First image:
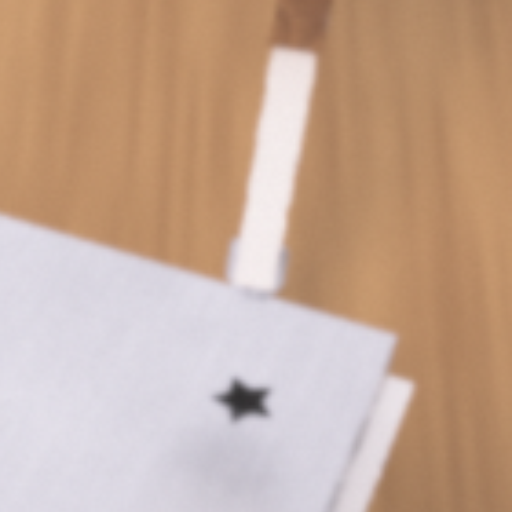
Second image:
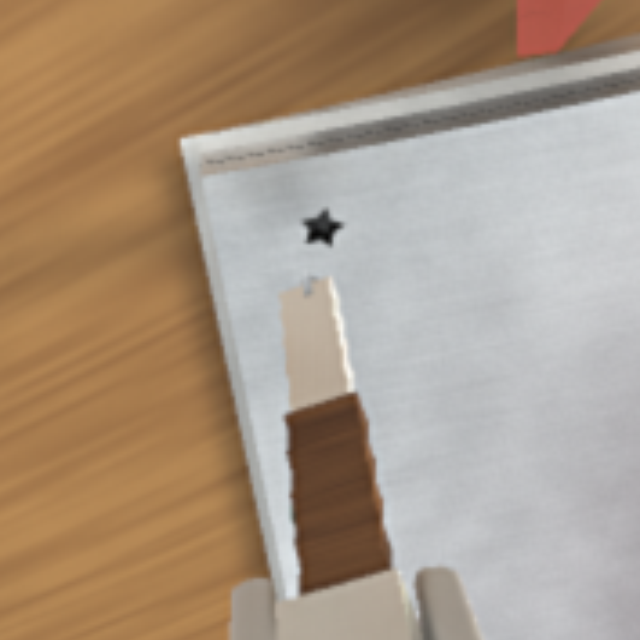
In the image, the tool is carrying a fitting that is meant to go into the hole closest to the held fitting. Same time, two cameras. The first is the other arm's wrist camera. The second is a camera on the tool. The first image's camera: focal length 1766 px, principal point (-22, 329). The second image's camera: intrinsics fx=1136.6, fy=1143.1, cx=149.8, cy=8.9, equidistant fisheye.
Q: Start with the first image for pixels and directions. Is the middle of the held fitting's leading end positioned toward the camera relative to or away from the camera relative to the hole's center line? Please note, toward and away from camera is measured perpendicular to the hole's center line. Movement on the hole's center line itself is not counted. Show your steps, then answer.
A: The first image: leading end at (251, 295), hole at (244, 400)
The second image: leading end at (305, 280), hole at (322, 228)
Let g be the gap along the axis, d the offset away from the first image's camera, and s the offset to the right in the first image
s ≈ -0.9 mm
In the first image it looks 11.0 mm out along the axis: 0.7 g + 0.72 d = 11.0
In the second image it looks -3.9 mm across the axis (right is positive): -0.99 d - 0.16 s = -3.9
Solving: g = 11.5 mm, d = 4.1 mm
So: Away
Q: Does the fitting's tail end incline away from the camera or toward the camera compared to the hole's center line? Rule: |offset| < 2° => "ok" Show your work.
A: If it were straight, the fitting would be seen about 48° from end-on
It's seen about 48° from end-on
Its tail end leans 48 - 48 = 0°
So: ok
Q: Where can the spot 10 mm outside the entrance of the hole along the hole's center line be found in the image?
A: (254, 334)
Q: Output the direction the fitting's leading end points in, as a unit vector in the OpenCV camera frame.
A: [-0.02, 0.72, 0.70]
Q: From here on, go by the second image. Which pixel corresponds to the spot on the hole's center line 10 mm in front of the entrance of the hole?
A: (328, 260)
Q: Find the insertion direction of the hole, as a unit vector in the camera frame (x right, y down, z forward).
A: [0.04, -0.28, 0.96]
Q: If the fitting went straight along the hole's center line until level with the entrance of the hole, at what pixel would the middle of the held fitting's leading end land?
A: (299, 243)
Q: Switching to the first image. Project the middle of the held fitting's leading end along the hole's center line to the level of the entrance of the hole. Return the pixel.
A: (239, 372)
